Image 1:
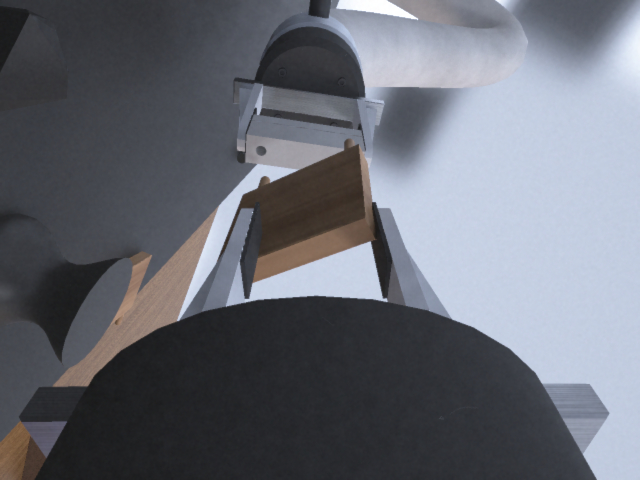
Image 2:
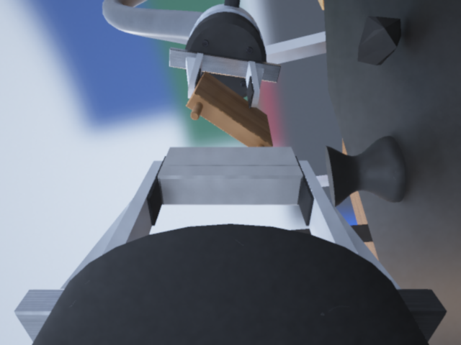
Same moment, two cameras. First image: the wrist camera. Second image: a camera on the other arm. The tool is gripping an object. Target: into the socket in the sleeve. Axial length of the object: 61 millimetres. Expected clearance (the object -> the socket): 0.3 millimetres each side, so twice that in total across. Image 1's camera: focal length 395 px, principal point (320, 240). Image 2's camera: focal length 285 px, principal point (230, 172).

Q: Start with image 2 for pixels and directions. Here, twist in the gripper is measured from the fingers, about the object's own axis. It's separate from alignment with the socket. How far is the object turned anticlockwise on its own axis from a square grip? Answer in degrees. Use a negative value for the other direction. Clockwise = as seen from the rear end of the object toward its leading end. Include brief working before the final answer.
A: Across its leading end, its midline runs from (190, 113) to (265, 162)
Square in the fingers, that would run from (184, 132) to (274, 145)
So it's rolled about 27° anticlockwise
So: +27
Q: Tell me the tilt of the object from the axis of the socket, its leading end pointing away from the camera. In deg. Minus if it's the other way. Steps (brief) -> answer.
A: Leading end at (229, 139)
50 mm back along its center line: (233, 104)
If it were straight, that would be at (229, 105)
The difference has a component of 1.5 px nearer to the camera
At about 1.59 px/mm, that's 1.5 / 1.59 = 0.9 mm
Its rear end leans asin(0.9 / 50) = 1° that way, so its leading end points further from the camera
So: +1
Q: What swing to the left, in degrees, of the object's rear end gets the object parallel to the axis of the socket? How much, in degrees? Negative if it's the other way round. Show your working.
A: Leading end at (229, 139)
50 mm back along its center line: (233, 104)
If it were straight, that would be at (229, 105)
The difference has a component of 3.2 px to the right
At about 1.63 px/mm, that's 3.2 / 1.63 = 2.0 mm
Its rear end leans asin(2.0 / 50) = 2° that way, so its leading end points to the left
So: +2
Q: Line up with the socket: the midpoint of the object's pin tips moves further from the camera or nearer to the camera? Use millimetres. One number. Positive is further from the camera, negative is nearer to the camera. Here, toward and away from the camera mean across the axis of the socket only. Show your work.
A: Image 2: leading end at (229, 139), socket at (230, 160)
Image 1: leading end at (305, 161), socket at (304, 157)
Let g be the gap along the axis, d the offset away from image 2's camera, and s the offset to the right in image 2
s ≈ -0.4 mm
In image 2 it looks 10.0 mm out along the axis: 0.48 g - 0.88 d = 10.0
In image 1 it looks 1.9 mm out along the axis: 0.44 g + 0.89 d - 0.05 s = 1.9
Solving: g = 13.0 mm, d = -4.3 mm
So: +4.3
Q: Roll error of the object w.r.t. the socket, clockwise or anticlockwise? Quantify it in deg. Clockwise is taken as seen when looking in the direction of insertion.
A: Anticlockwise, 35 deg
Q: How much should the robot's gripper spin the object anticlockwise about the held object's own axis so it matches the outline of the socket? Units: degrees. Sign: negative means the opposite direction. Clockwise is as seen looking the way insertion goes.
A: -35
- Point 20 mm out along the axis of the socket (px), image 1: (303, 179)
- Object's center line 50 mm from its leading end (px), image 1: (294, 234)
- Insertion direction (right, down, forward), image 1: [0.00, -0.62, 0.79]
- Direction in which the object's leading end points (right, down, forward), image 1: [0.04, -0.60, 0.80]
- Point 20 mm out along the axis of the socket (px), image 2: (230, 141)
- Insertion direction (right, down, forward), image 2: [0.00, 0.51, -0.86]
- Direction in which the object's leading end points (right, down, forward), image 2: [-0.04, 0.53, -0.85]
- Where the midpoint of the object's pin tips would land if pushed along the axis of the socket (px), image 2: (229, 151)
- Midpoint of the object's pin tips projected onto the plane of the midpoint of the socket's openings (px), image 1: (306, 148)
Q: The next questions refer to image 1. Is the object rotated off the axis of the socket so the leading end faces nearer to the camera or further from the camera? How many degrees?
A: Further, 1 deg
